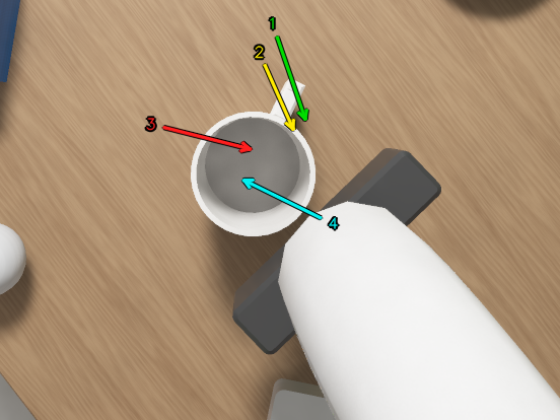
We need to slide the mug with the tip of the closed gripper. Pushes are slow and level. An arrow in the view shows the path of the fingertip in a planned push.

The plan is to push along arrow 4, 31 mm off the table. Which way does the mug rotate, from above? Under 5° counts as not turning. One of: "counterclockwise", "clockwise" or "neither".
clockwise
